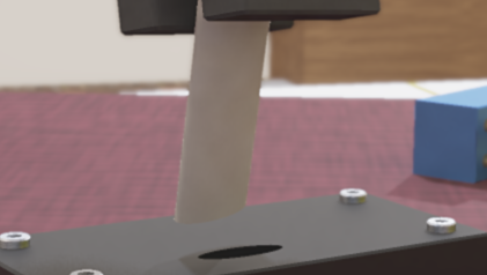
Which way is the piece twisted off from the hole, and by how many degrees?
Counterclockwise, 13.8°
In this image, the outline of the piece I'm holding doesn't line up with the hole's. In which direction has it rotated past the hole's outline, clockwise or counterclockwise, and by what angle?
Counterclockwise, 13.8°.
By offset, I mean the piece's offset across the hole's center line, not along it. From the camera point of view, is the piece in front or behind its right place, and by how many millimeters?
Behind, 3 mm
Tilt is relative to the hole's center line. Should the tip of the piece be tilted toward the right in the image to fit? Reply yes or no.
yes
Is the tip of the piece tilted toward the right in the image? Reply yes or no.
no
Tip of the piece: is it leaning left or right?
Left.
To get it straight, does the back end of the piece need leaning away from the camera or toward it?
Away from the camera
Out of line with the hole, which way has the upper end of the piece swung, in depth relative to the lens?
Toward the lens
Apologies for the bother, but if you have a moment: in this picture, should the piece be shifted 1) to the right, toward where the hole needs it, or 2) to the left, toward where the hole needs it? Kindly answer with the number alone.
1
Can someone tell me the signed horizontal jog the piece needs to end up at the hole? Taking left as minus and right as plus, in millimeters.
+4 mm
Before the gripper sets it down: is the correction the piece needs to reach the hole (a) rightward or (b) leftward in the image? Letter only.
a
